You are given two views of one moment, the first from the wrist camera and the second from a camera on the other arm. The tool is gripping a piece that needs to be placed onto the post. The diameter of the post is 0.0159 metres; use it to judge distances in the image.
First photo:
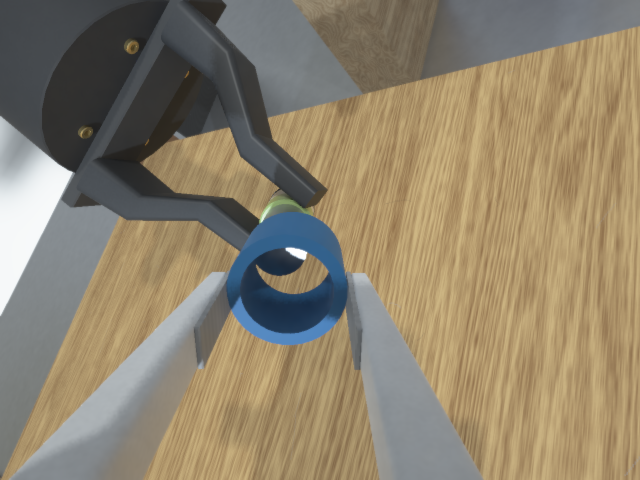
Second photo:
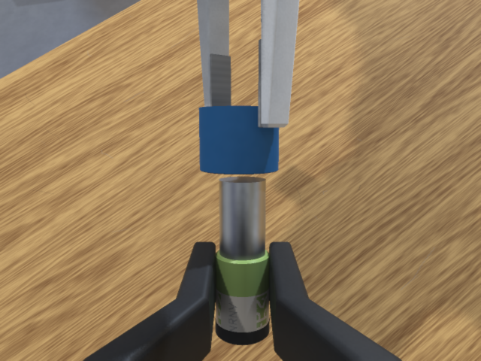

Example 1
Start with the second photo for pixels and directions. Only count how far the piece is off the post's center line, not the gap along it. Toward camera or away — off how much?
4.5 mm away from the camera.
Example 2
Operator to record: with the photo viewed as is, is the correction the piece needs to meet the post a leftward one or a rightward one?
Rightward
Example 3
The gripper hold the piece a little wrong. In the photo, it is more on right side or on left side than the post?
Left side
